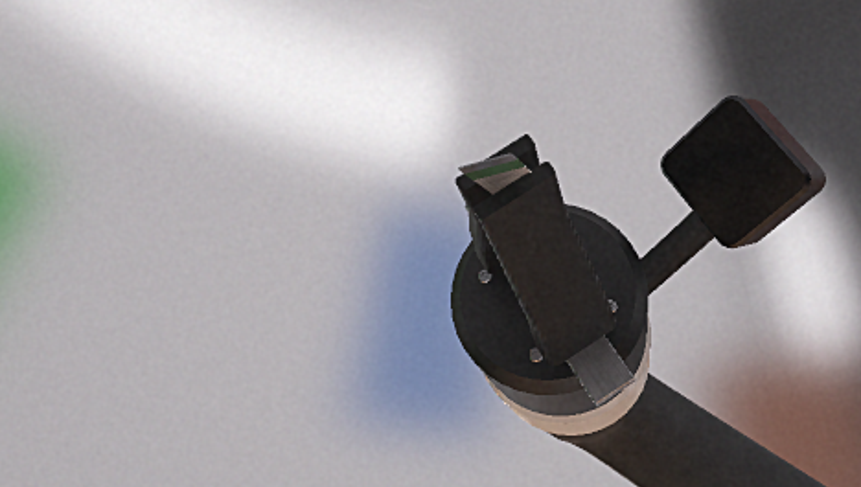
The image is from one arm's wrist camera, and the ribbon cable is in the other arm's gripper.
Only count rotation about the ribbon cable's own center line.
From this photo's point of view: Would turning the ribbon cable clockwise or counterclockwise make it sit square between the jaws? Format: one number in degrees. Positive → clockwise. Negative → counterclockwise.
-24.2

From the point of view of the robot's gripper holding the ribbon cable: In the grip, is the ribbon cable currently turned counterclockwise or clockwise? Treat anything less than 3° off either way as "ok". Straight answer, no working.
counterclockwise

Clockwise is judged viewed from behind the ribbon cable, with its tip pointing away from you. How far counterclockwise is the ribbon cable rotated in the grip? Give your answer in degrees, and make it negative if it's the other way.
+24.2
